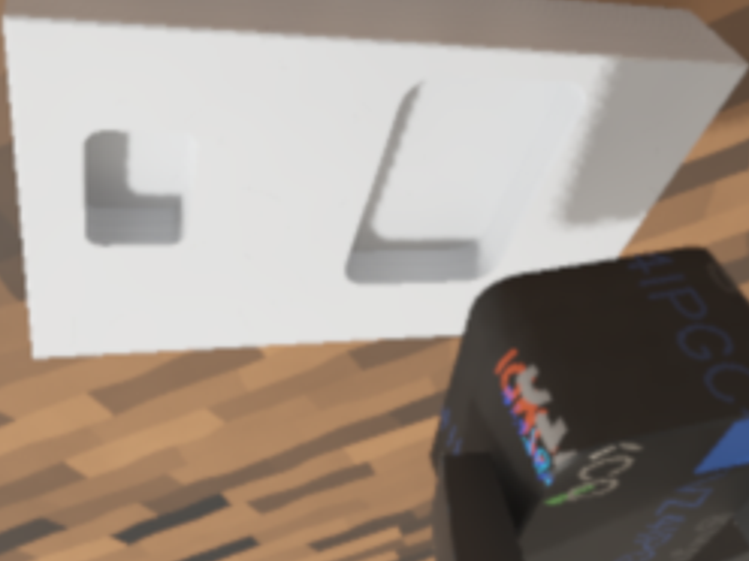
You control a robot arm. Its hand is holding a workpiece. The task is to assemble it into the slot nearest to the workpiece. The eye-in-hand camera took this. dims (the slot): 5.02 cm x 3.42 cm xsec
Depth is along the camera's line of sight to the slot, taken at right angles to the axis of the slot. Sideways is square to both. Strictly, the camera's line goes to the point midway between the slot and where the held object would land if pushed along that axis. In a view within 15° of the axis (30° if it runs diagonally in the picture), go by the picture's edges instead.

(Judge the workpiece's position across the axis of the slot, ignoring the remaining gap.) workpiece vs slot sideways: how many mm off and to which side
1.2 mm, right
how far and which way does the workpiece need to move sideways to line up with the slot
1.2 mm left
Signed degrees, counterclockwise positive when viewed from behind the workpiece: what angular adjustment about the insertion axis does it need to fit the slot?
-11
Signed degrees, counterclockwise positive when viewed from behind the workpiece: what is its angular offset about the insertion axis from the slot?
+11
